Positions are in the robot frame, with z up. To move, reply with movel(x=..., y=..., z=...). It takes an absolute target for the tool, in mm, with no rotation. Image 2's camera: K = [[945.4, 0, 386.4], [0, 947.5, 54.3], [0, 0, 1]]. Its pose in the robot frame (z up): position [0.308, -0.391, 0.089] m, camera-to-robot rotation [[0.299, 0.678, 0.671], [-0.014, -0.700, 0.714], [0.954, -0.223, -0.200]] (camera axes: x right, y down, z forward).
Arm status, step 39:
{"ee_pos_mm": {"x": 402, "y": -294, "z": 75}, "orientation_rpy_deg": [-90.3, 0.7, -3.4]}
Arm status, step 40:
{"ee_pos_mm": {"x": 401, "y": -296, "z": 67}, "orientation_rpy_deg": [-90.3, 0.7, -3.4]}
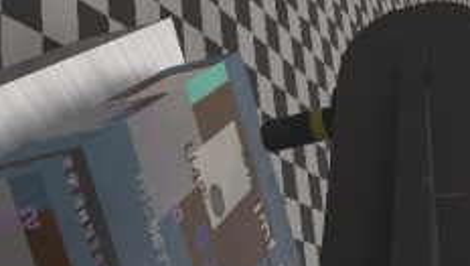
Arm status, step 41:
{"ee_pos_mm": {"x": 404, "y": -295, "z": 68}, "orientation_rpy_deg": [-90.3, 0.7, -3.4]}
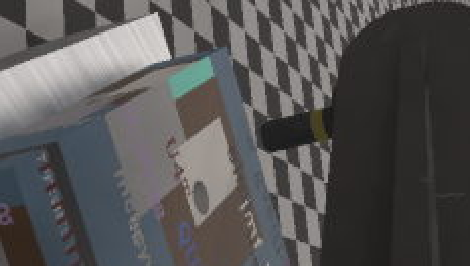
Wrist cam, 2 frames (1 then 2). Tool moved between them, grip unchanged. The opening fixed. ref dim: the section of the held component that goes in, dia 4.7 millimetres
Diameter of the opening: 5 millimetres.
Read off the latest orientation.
[-90.3, 0.7, -3.4]
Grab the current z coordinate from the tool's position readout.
68 mm
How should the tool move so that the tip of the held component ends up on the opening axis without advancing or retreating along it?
movel(x=403, y=-304, z=68)
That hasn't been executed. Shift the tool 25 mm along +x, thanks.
movel(x=429, y=-295, z=68)
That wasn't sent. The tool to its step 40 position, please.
movel(x=401, y=-296, z=67)
